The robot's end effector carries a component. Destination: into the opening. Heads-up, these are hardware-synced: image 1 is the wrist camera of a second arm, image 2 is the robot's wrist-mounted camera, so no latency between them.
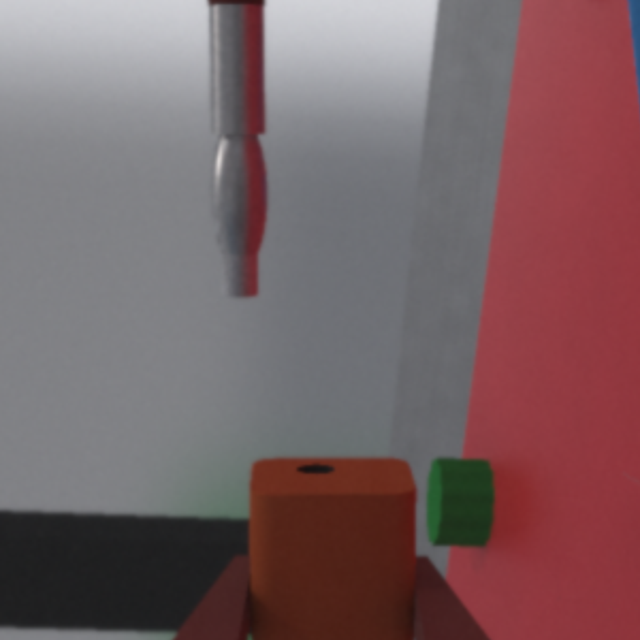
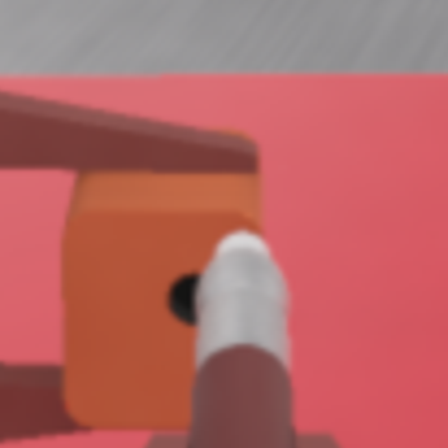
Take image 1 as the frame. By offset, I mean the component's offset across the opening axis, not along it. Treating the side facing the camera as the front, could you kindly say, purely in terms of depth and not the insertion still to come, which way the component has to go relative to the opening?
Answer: Toward the front
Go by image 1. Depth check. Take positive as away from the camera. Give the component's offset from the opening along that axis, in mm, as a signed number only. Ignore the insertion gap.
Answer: +4.2
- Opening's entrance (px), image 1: [316, 469]
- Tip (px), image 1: [240, 295]
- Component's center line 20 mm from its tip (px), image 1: [238, 130]
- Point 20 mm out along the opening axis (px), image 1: [315, 311]
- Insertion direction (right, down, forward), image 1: [0.00, 0.97, 0.25]
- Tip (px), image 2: [242, 259]
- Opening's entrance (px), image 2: [194, 299]
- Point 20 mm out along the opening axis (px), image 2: [190, 367]
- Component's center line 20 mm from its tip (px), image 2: [242, 331]
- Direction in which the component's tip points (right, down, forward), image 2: [-0.02, -0.25, 0.97]
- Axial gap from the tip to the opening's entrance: 0.0214 m
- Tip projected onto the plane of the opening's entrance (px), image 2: [242, 195]
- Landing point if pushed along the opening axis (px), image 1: [242, 461]
